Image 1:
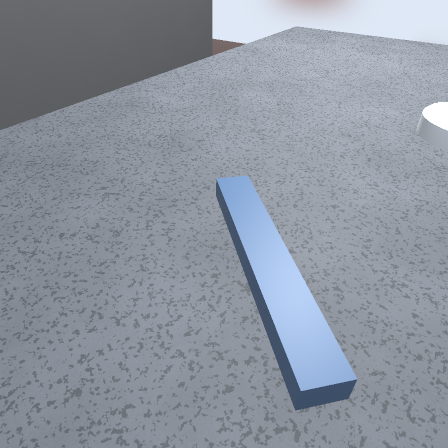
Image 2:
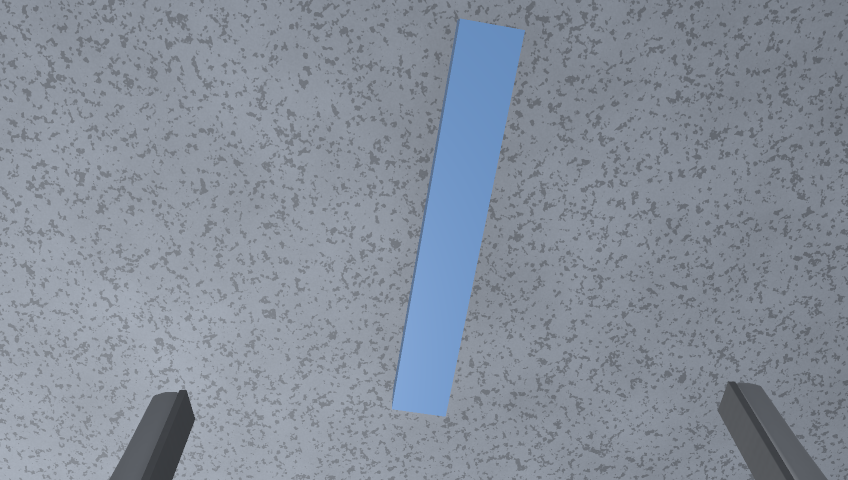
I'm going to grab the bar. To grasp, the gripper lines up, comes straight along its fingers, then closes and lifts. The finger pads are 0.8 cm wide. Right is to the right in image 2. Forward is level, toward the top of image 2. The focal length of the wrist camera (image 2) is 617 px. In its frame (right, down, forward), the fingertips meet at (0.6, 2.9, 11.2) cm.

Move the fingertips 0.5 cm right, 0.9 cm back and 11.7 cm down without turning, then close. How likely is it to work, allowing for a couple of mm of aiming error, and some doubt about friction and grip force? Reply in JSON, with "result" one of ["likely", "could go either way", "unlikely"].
{"result": "could go either way"}

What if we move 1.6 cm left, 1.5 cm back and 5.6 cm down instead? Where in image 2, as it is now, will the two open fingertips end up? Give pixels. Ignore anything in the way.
(209, 340) and (560, 335)

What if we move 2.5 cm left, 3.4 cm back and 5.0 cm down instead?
(175, 410) and (526, 404)

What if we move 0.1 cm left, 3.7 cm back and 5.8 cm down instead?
(274, 403) and (606, 397)
